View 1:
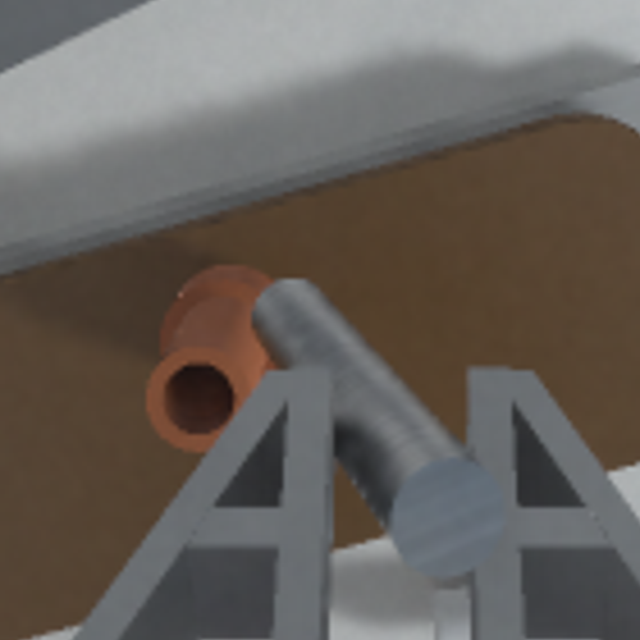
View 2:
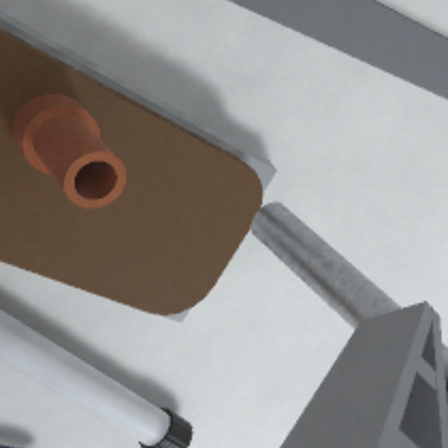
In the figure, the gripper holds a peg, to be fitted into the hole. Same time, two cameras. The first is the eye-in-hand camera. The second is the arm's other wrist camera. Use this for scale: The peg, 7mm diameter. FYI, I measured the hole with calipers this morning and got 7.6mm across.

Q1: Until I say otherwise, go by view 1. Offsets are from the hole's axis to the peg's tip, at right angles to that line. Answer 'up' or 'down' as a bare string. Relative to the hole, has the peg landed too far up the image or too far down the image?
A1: up

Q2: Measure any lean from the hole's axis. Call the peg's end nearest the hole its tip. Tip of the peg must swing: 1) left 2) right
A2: 2

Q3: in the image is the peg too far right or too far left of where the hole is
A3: too far right

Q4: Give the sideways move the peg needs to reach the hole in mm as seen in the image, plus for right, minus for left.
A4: -11.8 mm

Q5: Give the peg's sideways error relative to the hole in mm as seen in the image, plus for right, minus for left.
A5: +11.8 mm
